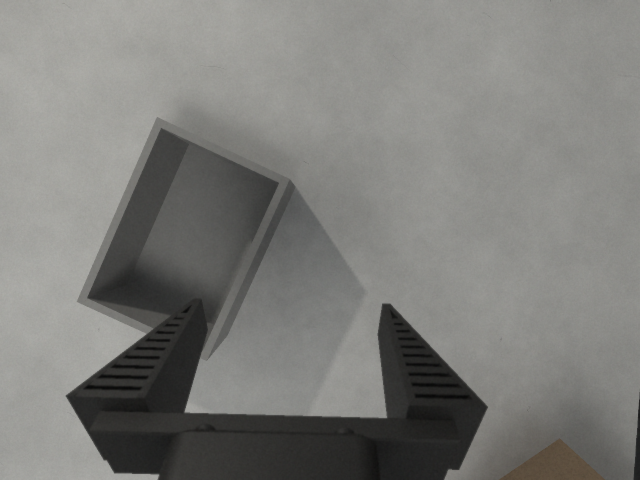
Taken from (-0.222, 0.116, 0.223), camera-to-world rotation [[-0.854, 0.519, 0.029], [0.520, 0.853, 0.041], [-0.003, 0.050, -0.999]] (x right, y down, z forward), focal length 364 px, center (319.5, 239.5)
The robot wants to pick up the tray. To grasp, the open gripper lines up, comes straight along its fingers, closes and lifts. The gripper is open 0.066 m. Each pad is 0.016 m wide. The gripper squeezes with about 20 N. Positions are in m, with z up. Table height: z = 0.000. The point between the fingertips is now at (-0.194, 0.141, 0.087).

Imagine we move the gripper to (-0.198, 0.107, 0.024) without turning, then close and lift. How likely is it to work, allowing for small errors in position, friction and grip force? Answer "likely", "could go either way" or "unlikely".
likely
